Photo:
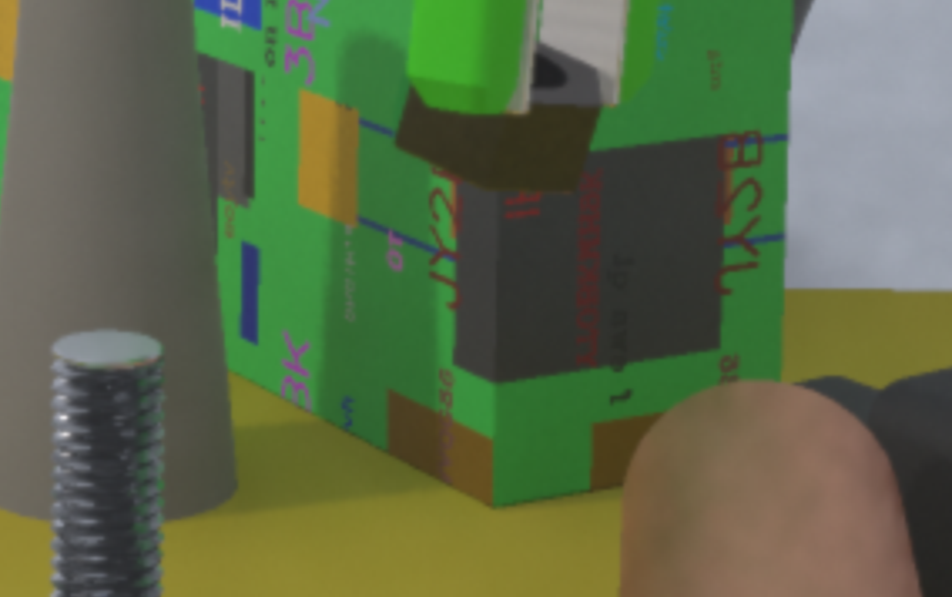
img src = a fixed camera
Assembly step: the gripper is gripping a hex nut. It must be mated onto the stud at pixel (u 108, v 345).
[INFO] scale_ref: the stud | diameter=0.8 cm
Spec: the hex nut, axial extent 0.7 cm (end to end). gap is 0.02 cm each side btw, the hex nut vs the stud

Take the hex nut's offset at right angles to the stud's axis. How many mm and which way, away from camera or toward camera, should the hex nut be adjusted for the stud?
4.4 mm toward the camera.

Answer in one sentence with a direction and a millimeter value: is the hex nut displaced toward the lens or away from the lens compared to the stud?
It is displaced 4.4 mm away from the lens.

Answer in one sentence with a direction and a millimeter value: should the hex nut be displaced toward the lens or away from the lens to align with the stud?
It should be displaced 4.4 mm toward the lens.

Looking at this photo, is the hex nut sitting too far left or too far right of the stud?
It's sitting too far right.

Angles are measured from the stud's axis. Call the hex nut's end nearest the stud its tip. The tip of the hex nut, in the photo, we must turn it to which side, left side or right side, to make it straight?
right

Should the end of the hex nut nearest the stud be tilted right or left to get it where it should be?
right

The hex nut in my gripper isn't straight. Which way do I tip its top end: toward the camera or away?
Away from the camera.
